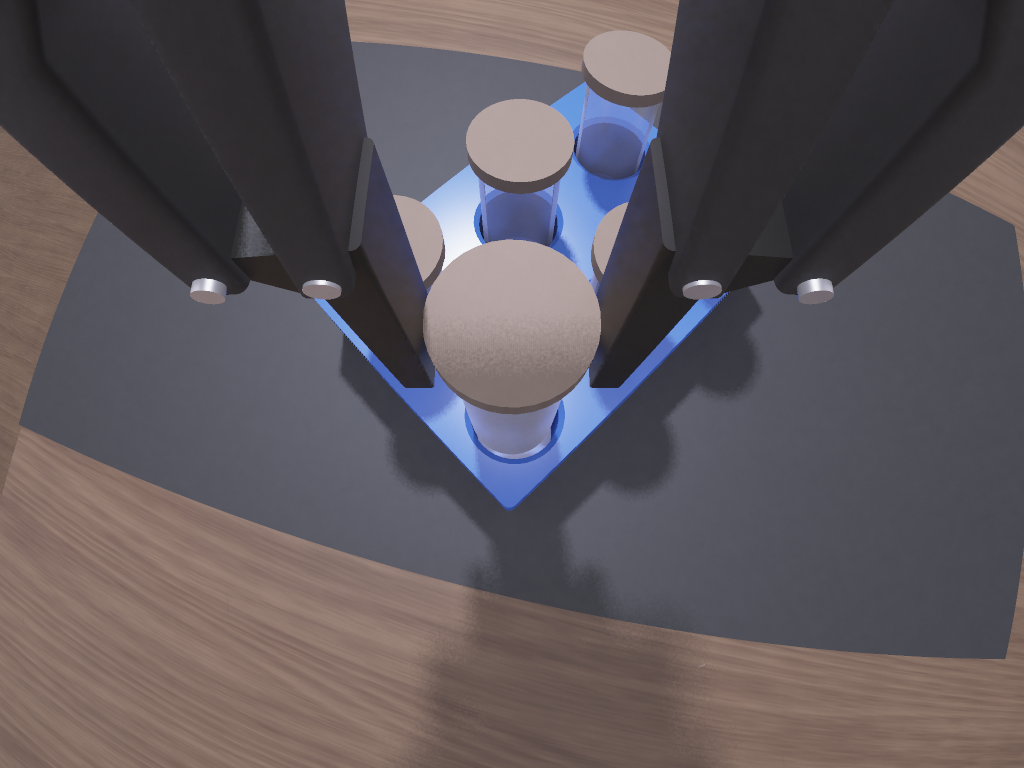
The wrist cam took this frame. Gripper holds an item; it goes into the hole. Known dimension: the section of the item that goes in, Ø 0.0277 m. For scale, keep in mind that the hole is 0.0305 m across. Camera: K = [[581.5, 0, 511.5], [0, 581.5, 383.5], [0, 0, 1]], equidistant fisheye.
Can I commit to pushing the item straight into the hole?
Yes. It's lined up and straight, so push it straight in.
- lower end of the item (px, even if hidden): (511, 414)
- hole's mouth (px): (514, 414)
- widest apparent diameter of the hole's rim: 89 px
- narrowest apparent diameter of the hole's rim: 86 px
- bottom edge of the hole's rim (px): (514, 458)
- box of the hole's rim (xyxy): [470, 371, 558, 458]
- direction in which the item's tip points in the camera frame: [0.00, 0.24, 0.97]
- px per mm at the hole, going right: 2.9
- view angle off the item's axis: 11°
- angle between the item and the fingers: 0°
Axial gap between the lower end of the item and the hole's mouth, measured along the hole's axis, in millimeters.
Can't tell exactly when looking along the axis: roughly 0 to 19 mm. A look from the side would settle it.
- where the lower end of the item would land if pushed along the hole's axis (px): (511, 415)
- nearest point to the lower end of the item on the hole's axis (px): (514, 413)
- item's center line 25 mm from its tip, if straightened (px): (511, 398)
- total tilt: 0°
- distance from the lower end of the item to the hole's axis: 1.1 mm
